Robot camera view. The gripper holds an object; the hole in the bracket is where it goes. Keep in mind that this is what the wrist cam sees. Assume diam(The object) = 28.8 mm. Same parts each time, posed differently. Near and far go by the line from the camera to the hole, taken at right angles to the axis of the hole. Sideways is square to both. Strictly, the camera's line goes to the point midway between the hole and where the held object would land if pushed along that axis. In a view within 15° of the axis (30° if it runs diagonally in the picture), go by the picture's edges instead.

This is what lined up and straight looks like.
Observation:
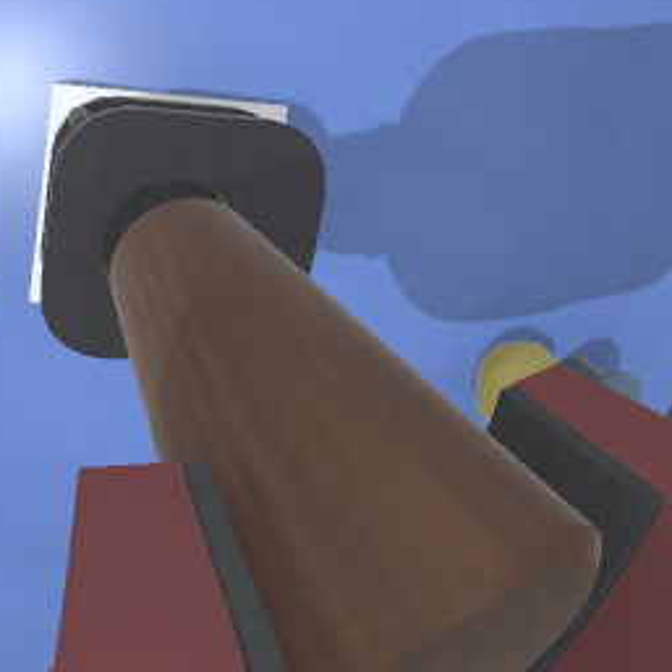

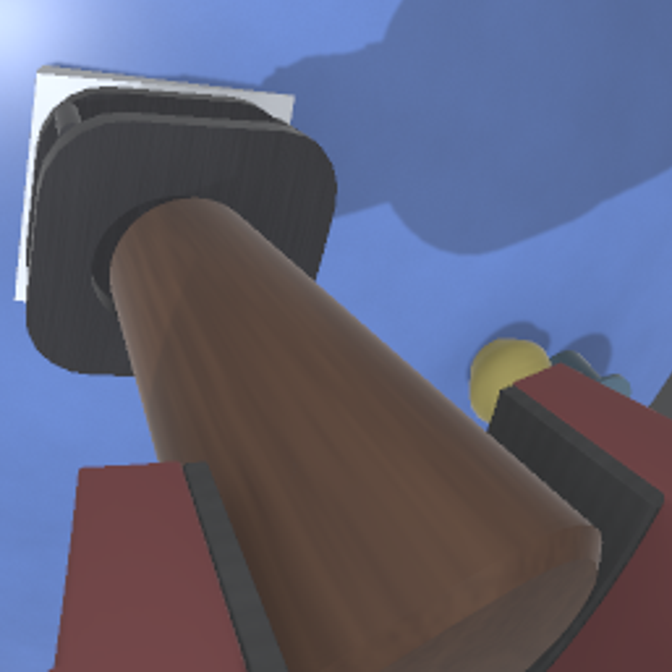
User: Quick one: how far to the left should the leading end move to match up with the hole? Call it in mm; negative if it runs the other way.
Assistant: 2.7
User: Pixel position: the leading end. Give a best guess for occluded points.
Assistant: (183, 267)
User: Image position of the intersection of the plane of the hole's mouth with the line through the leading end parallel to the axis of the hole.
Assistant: (181, 263)

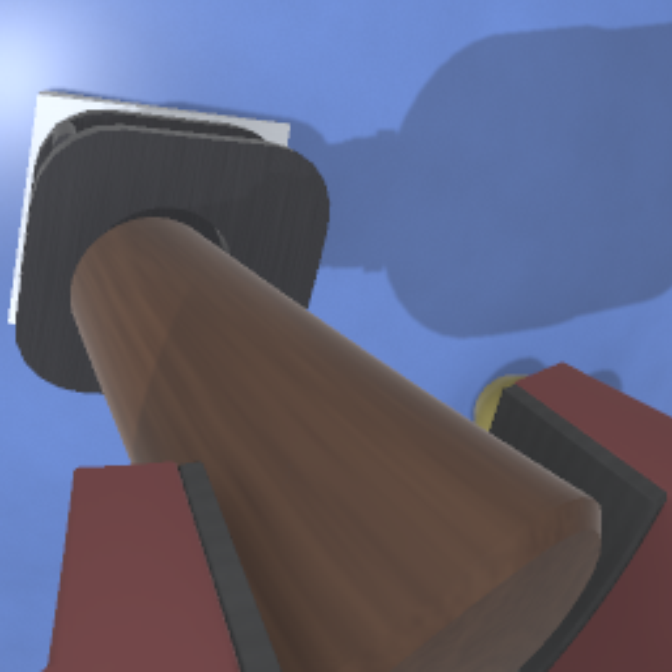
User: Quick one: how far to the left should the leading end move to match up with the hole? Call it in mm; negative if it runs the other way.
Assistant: -3.1
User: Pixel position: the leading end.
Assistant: (144, 287)
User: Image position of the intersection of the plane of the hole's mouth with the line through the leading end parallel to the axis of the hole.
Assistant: (143, 284)

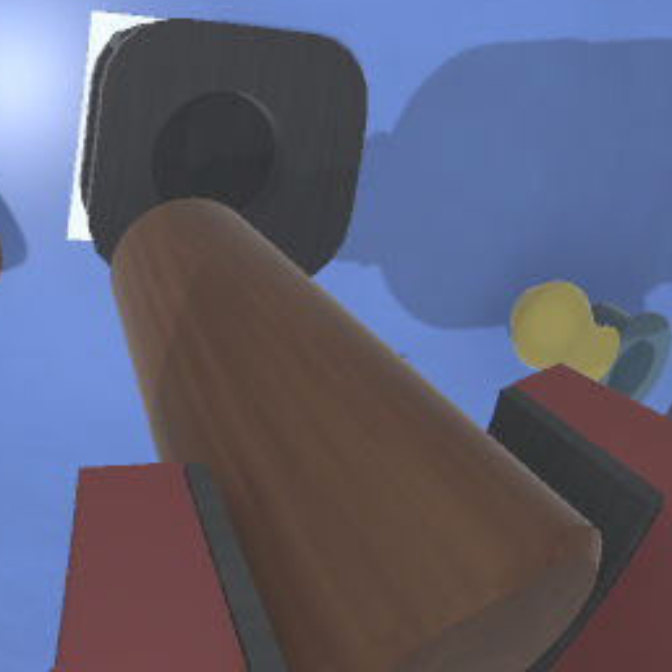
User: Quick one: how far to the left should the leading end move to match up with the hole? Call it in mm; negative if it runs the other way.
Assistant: -9.9
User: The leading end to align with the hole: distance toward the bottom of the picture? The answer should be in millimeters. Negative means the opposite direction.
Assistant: -18.1
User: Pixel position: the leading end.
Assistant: (183, 267)
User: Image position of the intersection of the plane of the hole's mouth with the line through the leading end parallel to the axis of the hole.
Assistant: (171, 247)

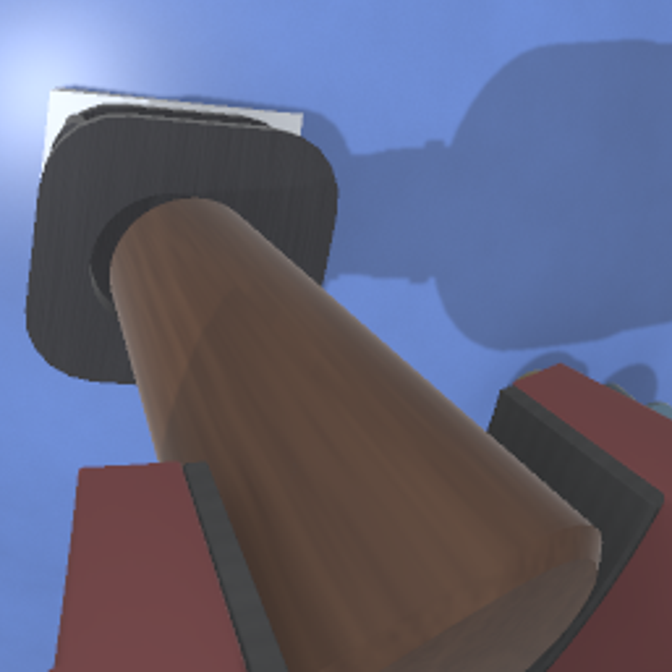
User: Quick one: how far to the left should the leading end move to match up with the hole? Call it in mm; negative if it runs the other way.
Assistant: 3.0
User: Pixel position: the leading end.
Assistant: (183, 267)
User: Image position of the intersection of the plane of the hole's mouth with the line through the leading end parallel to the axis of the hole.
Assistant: (182, 263)

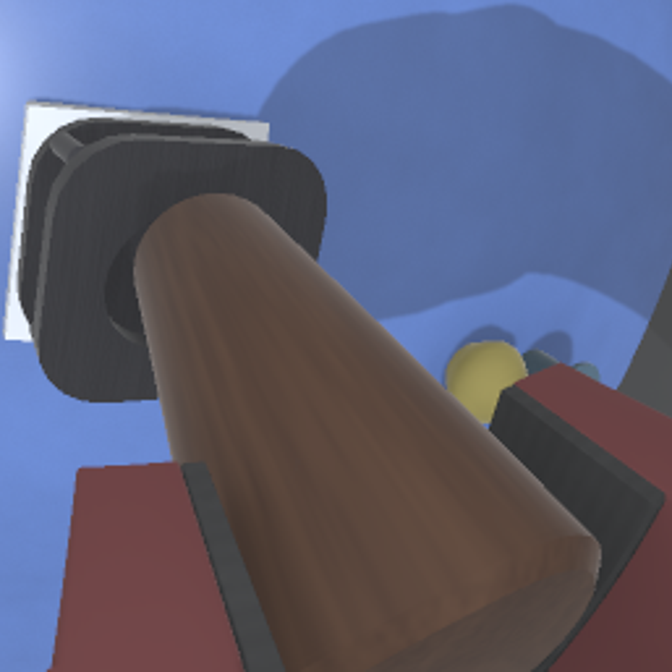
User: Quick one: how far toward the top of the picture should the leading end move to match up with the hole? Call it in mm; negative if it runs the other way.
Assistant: -7.0
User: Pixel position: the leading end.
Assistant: (207, 262)
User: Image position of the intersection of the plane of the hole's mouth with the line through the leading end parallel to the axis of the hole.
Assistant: (200, 257)
